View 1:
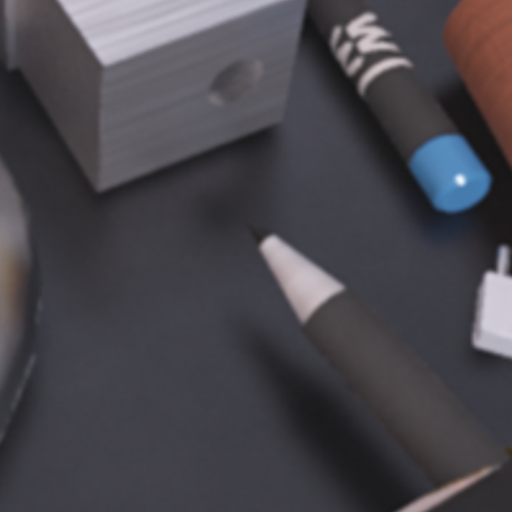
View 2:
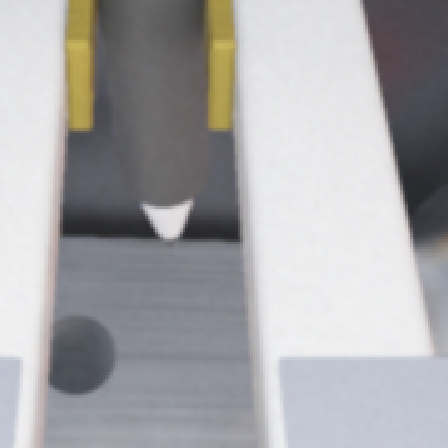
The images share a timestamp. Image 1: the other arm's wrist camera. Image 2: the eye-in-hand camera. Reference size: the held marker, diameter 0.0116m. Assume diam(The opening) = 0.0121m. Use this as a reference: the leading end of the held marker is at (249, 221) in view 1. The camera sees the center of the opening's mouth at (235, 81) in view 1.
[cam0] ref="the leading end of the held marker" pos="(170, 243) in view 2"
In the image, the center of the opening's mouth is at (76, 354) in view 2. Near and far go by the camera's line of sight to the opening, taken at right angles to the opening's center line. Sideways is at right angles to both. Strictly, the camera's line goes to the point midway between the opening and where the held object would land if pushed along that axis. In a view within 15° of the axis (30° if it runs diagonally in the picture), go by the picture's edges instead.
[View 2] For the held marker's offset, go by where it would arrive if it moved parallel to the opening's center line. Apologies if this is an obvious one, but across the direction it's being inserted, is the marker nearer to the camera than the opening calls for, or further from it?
further
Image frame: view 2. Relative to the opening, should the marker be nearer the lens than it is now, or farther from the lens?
Nearer
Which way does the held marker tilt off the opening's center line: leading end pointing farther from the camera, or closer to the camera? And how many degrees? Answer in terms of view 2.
1 degree farther
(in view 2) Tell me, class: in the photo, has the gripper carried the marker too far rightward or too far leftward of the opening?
It has carried it too far rightward.
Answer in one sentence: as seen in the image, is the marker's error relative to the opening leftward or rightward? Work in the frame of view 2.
Its error is rightward.
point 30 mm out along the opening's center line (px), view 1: (327, 198)
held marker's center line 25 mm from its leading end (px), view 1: (344, 329)
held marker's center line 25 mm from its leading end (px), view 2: (163, 152)
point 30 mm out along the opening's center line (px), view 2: (81, 264)
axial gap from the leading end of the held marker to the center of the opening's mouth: 25 mm
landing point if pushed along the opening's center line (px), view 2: (158, 320)
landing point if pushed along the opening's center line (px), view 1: (177, 121)
